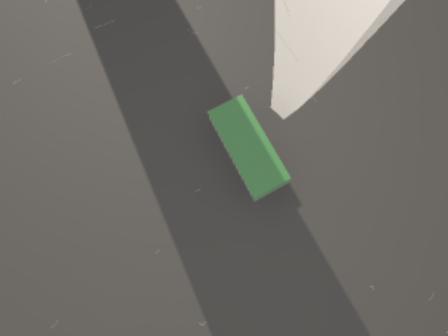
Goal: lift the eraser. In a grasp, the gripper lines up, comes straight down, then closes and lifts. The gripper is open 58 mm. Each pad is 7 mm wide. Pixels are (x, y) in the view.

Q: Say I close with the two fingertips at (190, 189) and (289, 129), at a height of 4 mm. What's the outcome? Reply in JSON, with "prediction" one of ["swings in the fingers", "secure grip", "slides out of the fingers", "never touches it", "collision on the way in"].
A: {"prediction": "secure grip"}
